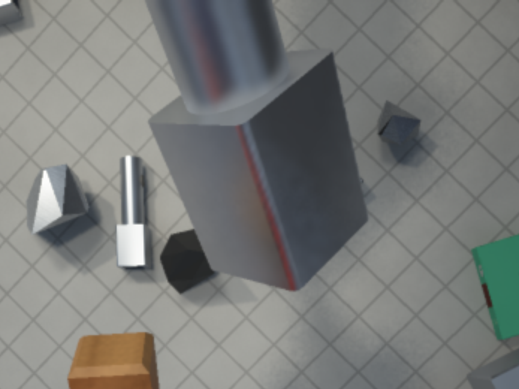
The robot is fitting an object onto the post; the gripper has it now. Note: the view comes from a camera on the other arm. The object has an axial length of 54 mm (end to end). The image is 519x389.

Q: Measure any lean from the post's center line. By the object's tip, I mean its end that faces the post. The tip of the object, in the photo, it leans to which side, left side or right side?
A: right
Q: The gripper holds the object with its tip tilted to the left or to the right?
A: The tip is tilted to the right.
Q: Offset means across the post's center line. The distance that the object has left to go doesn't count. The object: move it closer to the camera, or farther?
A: Closer
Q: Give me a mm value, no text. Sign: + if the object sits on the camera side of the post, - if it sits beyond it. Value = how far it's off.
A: -10.5
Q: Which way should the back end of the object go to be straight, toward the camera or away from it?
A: Away from the camera, by 9.9°.
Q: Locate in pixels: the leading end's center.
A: (288, 245)
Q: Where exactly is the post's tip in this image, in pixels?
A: (111, 349)
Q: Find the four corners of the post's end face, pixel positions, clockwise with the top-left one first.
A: (84, 335), (145, 331), (141, 363), (74, 367)
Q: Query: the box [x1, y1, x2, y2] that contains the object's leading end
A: [208, 204, 373, 294]
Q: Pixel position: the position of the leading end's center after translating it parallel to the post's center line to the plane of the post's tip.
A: (287, 299)
